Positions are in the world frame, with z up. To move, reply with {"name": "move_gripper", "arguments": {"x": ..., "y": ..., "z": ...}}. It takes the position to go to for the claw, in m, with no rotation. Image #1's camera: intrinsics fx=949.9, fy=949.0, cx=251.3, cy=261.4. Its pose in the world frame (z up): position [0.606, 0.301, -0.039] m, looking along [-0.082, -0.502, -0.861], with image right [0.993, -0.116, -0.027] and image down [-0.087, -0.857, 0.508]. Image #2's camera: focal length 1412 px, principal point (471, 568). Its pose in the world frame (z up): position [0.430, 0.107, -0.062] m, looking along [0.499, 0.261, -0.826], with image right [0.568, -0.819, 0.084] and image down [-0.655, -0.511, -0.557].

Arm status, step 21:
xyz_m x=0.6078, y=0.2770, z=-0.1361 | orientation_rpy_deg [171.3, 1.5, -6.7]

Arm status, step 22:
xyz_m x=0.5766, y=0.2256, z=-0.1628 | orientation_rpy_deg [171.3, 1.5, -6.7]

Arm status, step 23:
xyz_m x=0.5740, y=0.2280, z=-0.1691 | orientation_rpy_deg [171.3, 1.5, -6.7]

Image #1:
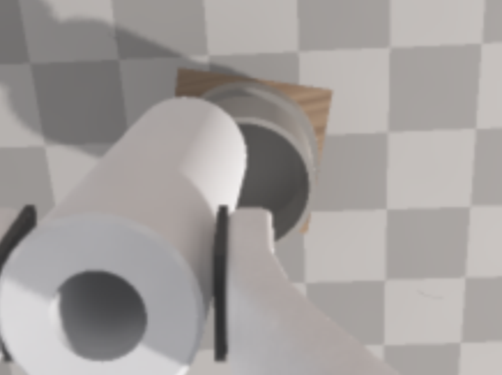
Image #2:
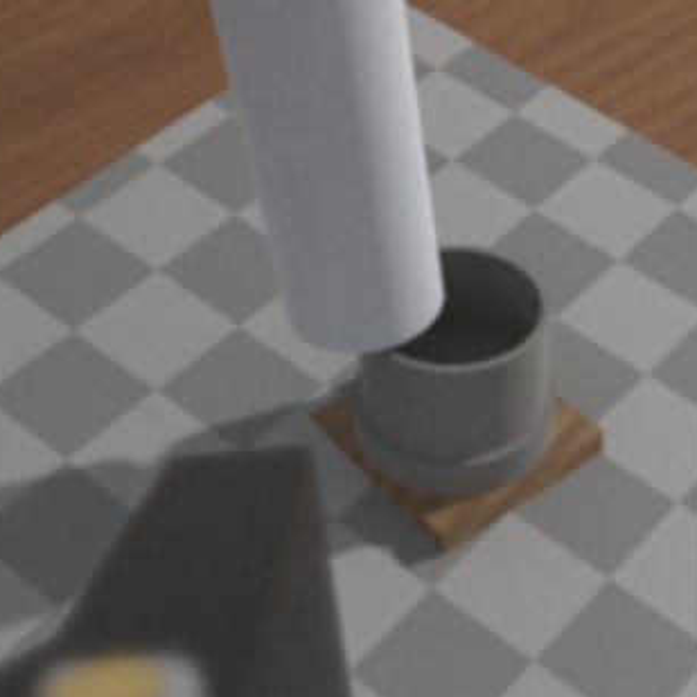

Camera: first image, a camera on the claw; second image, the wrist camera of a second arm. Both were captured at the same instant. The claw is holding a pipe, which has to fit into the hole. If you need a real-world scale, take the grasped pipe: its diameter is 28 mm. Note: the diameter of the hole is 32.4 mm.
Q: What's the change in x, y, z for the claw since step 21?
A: x=-0.0338, y=-0.0490, z=-0.0330

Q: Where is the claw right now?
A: x=0.5740, y=0.2280, z=-0.1691

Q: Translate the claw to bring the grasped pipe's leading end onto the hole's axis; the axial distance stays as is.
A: {"name": "move_gripper", "arguments": {"x": 0.5861, "y": 0.2175, "z": -0.1682}}
